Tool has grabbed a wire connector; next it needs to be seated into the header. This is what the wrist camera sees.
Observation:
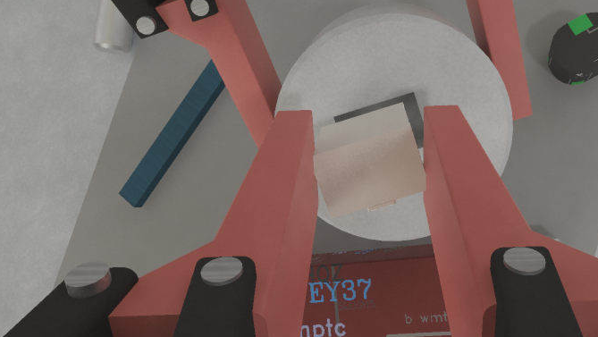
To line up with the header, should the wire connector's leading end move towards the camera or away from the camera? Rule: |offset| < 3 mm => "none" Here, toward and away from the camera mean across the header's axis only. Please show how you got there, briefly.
Leading end at [370, 141], header at [382, 131]
Gap along the axis ≈ 5.5 mm
Pushed straight in, it lands at [371, 134]
Its miss has a component of 3.3 px away from the camera
Scale that way ≈ 3.69 px/mm
Offset = 3.3 / 3.69 = 0.9 mm
Final answer: none

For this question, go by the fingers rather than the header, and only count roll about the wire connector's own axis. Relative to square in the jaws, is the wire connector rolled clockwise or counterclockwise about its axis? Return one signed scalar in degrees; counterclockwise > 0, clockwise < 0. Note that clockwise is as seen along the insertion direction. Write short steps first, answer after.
Across its leading end, its midline runs from [331, 153] to [411, 128]
Square in the fingers, that would run from [328, 142] to [413, 140]
So it's rolled about 16° counterclockwise
Final answer: 16

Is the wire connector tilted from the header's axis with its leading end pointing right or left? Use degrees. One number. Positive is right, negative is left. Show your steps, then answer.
Leading end at [370, 141]
20 mm back along its center line: [369, 171]
If it were straight, that would be at [369, 171]
The difference has a component of 0.3 px right
At about 4.68 px/mm, that's 0.3 / 4.68 = 0.1 mm
Its tail end leans asin(0.1 / 20) = 0° that way
Final answer: 0

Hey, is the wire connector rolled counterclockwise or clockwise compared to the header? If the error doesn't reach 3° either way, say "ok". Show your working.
Across its leading end, its midline runs from [331, 153] to [411, 128]
Matched to the header, that would run from [331, 153] to [411, 128]
So it's rolled about 0°
Final answer: ok

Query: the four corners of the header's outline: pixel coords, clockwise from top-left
[333, 116], [413, 91], [430, 145], [352, 168]

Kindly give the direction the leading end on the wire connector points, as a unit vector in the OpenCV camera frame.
[0.02, -0.28, 0.96]

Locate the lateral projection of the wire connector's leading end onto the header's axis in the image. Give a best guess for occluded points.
[382, 137]

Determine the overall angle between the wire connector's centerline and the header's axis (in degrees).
0
